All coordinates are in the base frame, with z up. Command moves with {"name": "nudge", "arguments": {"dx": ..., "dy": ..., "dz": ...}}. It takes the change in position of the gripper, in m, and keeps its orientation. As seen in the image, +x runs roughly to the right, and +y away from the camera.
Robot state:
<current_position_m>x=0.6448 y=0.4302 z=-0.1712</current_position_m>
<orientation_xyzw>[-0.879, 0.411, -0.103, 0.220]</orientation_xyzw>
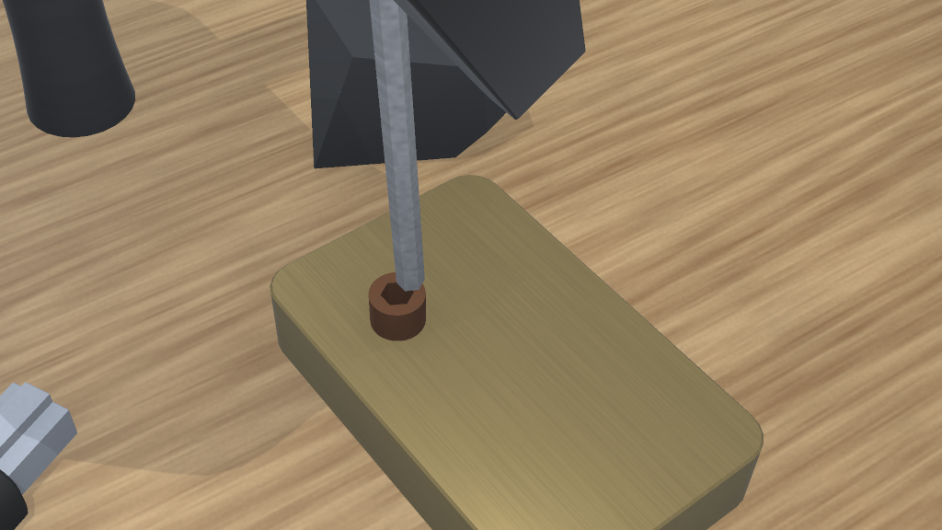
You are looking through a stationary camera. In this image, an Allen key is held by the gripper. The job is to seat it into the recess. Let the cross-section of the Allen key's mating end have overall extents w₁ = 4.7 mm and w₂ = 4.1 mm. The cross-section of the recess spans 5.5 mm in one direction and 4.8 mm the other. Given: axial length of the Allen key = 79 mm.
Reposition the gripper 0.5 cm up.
{"name": "nudge", "arguments": {"dx": 0.0000, "dy": 0.0000, "dz": 0.0050}}
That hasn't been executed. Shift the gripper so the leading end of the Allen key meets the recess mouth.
{"name": "nudge", "arguments": {"dx": -0.0021, "dy": -0.0024, "dz": -0.0002}}
